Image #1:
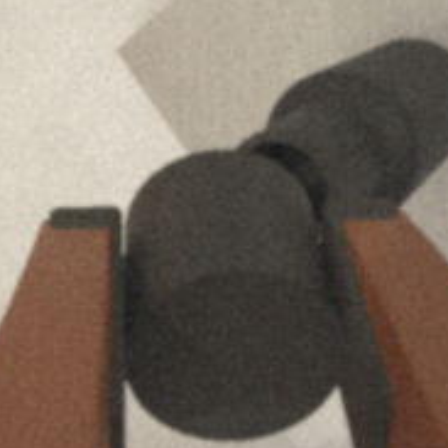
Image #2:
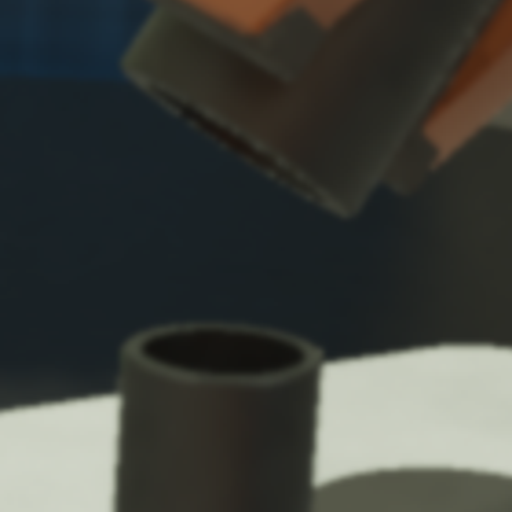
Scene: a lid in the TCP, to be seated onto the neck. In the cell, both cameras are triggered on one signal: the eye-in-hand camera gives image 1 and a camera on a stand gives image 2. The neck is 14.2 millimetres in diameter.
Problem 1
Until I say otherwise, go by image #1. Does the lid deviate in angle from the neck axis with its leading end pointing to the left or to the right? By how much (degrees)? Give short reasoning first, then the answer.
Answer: Leading end at (218, 228)
10 mm back along its center line: (226, 292)
If it were straight, that would be at (176, 256)
The difference has a component of 43.8 px to the right
At about 9.89 px/mm, that's 43.8 / 9.89 = 4.4 mm
Its tail end leans asin(4.4 / 10) = 26° that way, so its leading end points to the left
Answer: 26° left

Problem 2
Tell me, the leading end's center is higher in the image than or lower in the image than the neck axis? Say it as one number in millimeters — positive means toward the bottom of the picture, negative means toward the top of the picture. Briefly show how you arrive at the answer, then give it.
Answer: Leading end at (218, 228), neck at (278, 191)
Gap along the axis ≈ 15.1 mm
Pushed straight on, it lands at (270, 193)
Its miss has a component of 2.5 px toward the bottom of the picture
Scale that way ≈ 8.53 px/mm
Offset = 2.5 / 8.53 = 0.3 mm
Answer: 0.3

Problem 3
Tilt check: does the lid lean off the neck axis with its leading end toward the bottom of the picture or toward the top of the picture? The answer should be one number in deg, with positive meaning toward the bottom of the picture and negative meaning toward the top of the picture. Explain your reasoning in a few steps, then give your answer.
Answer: Leading end at (218, 228)
10 mm back along its center line: (226, 292)
If it were straight, that would be at (176, 256)
The difference has a component of 34.3 px toward the bottom of the picture
At about 10.35 px/mm, that's 34.3 / 10.35 = 3.3 mm
Its tail end leans asin(3.3 / 10) = 19° that way, so its leading end points toward the top of the picture
Answer: -19
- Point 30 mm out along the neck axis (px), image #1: (162, 270)
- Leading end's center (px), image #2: (235, 142)
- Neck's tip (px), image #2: (223, 351)
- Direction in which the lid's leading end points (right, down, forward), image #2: [-0.53, 0.83, -0.18]
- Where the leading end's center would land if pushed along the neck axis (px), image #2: (221, 355)
